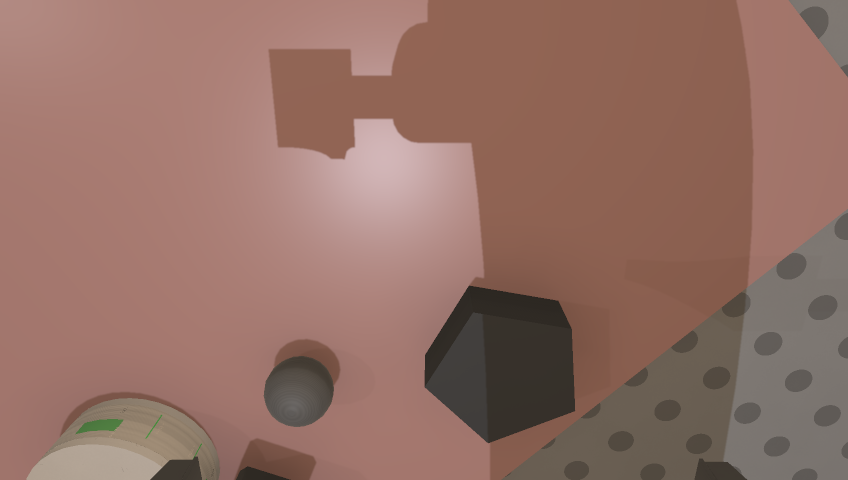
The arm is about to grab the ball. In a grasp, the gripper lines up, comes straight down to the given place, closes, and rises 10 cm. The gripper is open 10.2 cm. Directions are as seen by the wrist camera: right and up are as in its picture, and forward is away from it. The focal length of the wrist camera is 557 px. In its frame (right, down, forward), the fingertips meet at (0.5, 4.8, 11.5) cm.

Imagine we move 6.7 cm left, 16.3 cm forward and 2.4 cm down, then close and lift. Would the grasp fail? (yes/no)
no
